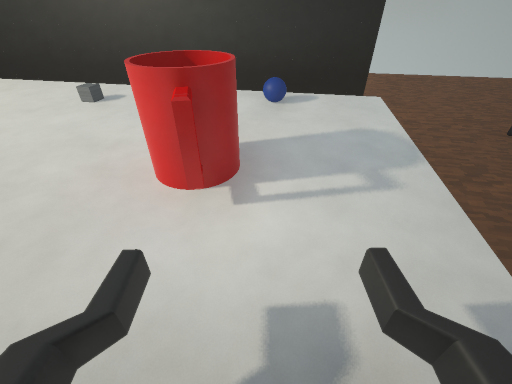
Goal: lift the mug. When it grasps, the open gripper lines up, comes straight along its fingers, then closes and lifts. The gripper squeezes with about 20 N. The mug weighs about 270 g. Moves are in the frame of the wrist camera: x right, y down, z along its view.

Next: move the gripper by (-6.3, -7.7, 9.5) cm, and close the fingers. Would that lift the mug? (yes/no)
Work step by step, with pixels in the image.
Open fingertips: (120, 136) and (237, 136)
Their height above the table: 4.9 cm
Way in: clear.
The fingers overlap it by 3.4 cm from their tips.
Width at the pads: 3.0 cm
Once gripped, the pads press on it head-on.
Weight: about 270 g
Center of mass: (192, 128)
The pads can hold that.
Answer: yes

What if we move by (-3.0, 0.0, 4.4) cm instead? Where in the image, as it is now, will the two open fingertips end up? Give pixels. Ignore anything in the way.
(128, 243) and (283, 242)

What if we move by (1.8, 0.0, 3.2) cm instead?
(202, 246) and (370, 245)

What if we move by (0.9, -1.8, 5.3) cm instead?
(195, 212) and (342, 211)

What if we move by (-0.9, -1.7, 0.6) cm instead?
(133, 223) and (337, 221)

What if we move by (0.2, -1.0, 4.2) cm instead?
(179, 227) and (336, 226)
